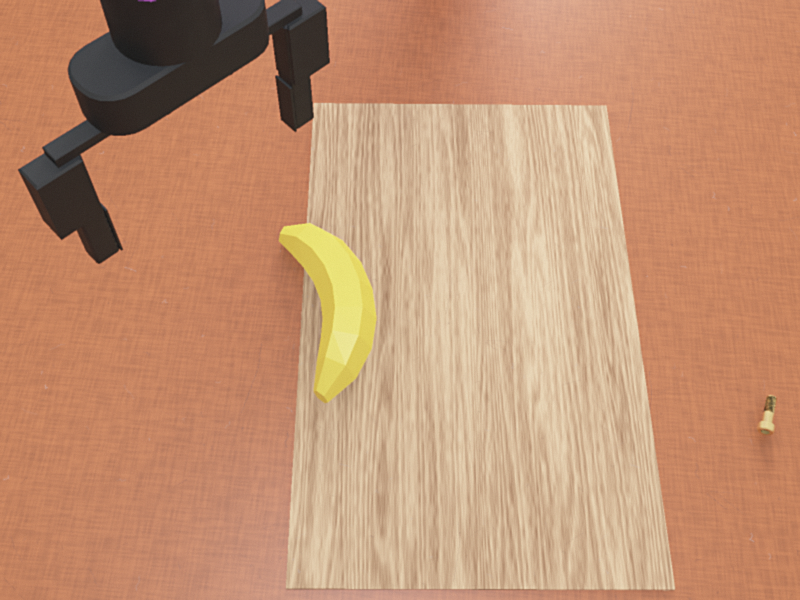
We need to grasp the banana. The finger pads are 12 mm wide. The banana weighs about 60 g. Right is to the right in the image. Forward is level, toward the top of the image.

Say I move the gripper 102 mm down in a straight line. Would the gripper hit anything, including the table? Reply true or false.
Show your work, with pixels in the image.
Path of the gripper's tip: [205, 182] to [231, 288]
Height above the table: 116 mm to 14 mm
After 94 mm, a finger hits the banana at [310, 230].
Answer: true
